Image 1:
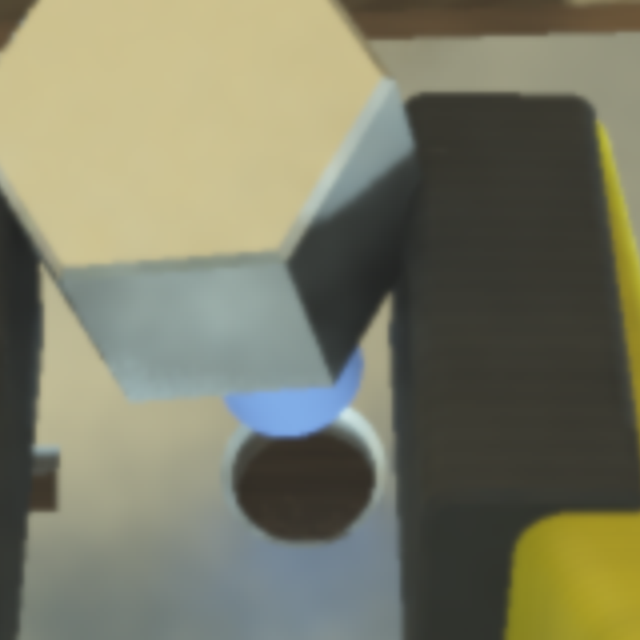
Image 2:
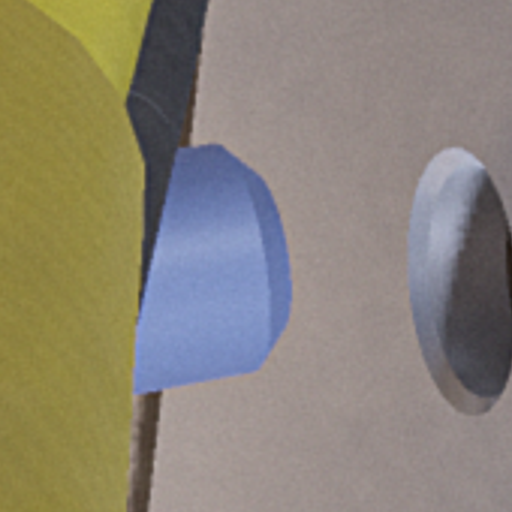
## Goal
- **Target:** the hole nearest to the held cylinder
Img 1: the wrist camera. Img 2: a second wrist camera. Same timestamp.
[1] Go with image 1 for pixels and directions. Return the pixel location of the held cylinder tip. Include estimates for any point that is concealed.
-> (294, 378)

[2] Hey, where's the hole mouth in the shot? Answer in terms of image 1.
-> (303, 471)

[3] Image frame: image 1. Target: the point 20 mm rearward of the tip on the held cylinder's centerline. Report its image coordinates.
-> (226, 220)

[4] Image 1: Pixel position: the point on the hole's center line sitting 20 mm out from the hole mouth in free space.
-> (276, 329)

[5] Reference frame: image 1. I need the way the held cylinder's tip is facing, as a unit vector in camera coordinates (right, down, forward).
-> [0.12, 0.35, 0.93]

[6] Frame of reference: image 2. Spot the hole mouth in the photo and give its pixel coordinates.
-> (460, 282)

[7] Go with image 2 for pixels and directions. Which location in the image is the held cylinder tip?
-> (264, 252)

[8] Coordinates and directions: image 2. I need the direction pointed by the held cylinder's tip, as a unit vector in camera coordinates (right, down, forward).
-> [0.92, -0.17, 0.35]

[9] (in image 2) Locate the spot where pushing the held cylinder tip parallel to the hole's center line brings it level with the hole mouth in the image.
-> (430, 239)

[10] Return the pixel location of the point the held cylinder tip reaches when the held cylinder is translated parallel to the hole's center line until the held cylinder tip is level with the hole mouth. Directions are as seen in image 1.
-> (303, 425)

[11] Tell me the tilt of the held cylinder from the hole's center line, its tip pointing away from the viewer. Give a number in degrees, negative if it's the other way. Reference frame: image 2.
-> -4

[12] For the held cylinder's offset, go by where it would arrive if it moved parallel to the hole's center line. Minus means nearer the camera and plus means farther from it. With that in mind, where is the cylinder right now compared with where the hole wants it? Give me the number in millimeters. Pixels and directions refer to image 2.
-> +3 mm
